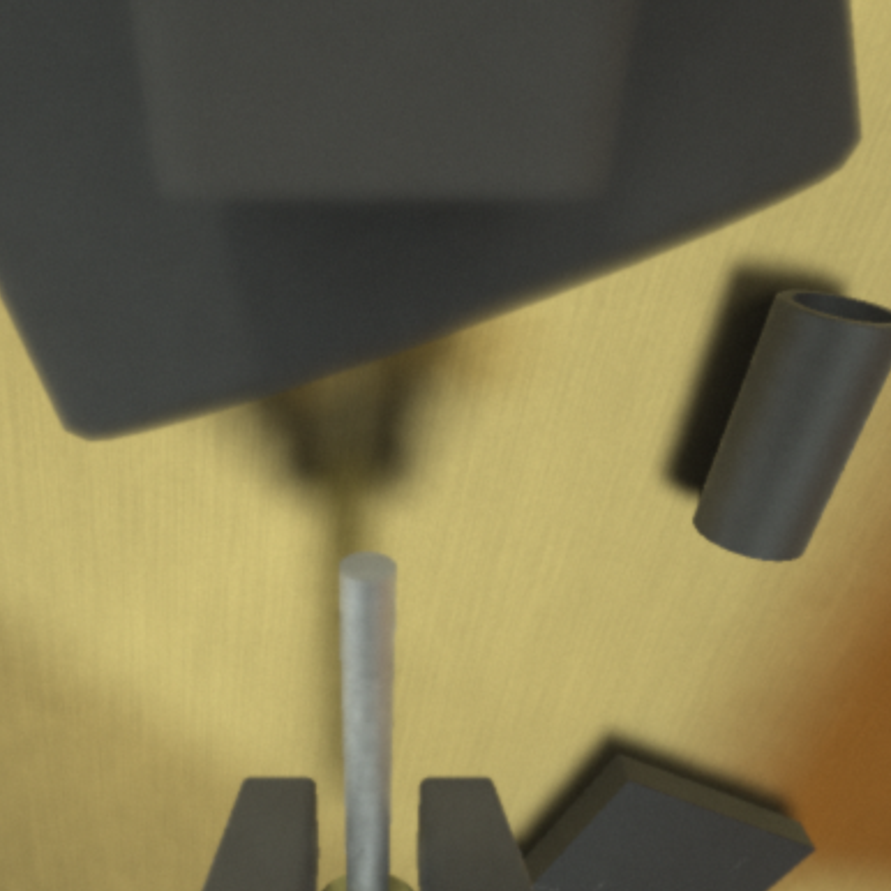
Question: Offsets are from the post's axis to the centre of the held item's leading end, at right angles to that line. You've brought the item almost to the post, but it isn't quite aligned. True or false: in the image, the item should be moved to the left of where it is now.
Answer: True
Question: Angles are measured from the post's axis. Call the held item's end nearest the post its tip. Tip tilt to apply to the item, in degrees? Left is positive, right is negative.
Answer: +19°
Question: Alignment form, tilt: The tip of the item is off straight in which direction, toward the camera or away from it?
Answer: The tip is off straight by 12° toward the camera.
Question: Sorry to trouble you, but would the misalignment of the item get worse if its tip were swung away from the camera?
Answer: No
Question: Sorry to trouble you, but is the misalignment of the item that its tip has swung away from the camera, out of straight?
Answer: No
